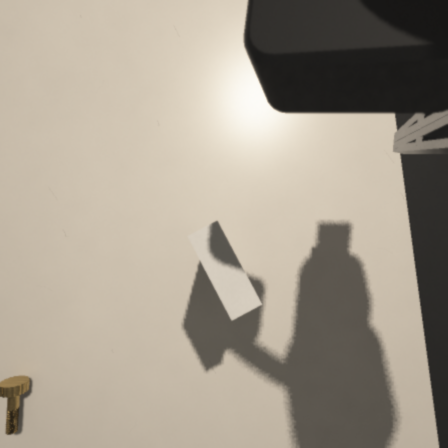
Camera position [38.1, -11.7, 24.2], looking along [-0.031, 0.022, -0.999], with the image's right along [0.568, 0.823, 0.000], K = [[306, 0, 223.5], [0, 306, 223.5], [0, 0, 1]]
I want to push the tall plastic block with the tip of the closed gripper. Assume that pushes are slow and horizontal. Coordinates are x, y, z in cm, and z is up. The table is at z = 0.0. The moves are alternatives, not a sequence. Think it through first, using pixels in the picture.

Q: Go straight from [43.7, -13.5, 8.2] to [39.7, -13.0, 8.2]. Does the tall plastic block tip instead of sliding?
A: Center of mass: [224, 258]
Path: [257, 344] to [220, 274]
The push is 8.2 cm up, and the edge of the base is 1.9 cm past the center of mass.
Tipping takes table friction over about 0.2, and most tables have more.
Answer: Yes

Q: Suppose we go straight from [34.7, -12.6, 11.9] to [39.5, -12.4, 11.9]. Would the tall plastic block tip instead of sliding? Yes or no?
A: Center of mass: [224, 258]
Path: [157, 180] to [228, 273]
The push is 11.9 cm up, and the edge of the base is 1.9 cm past the center of mass.
Tipping takes table friction over about 0.2, and most tables have more.
Answer: Yes
